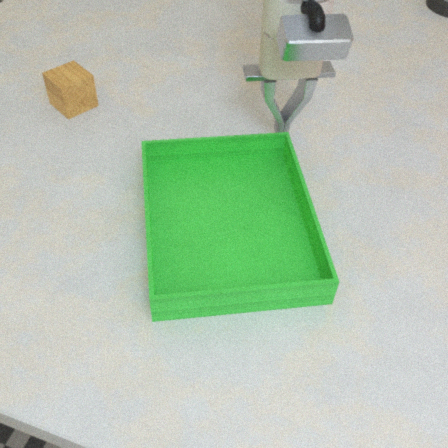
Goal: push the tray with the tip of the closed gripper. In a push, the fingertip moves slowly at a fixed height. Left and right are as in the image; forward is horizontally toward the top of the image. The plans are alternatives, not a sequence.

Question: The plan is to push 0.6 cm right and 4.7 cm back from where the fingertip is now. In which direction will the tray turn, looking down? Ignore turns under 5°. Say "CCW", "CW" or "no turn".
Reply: CW

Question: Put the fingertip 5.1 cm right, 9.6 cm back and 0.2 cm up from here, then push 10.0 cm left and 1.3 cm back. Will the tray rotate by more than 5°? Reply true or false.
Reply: true

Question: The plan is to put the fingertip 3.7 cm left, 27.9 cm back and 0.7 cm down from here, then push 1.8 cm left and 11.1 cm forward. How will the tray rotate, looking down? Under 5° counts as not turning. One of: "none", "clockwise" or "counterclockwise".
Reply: none

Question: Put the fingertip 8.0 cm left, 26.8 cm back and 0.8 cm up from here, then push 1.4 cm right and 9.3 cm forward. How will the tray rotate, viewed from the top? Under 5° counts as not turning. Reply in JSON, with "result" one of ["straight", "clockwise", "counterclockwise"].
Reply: {"result": "straight"}

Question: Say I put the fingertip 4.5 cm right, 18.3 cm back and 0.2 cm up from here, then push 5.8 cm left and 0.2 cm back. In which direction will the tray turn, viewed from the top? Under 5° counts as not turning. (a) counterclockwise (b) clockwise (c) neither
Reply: b

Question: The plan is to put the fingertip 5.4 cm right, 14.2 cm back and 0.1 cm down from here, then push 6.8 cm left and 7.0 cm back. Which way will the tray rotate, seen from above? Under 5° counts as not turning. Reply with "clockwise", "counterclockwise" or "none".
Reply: clockwise

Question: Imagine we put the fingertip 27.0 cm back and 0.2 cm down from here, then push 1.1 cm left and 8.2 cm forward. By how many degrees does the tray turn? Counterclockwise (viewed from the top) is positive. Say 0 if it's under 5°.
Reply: 8

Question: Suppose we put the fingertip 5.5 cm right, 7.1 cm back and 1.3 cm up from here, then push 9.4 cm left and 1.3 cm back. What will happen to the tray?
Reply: It slides, and turns counterclockwise by about 15° (seen from above).

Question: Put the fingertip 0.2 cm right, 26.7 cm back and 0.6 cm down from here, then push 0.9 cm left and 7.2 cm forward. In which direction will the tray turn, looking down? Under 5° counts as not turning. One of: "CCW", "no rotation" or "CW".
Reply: CCW

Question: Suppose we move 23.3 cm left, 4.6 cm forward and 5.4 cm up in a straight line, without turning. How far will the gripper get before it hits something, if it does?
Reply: All the way

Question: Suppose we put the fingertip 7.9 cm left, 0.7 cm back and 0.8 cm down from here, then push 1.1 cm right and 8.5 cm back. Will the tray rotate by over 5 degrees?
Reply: No

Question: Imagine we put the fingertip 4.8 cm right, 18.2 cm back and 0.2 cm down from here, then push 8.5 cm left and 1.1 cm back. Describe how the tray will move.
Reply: It slides, and turns clockwise by about 25° (seen from above).

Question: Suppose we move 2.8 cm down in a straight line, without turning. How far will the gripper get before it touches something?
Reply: About 1.3 cm
